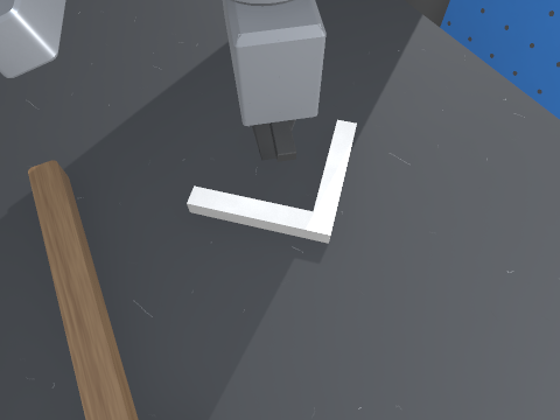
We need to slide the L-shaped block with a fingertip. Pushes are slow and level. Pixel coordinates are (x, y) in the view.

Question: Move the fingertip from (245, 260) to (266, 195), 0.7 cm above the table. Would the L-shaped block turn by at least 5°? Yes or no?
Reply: Yes
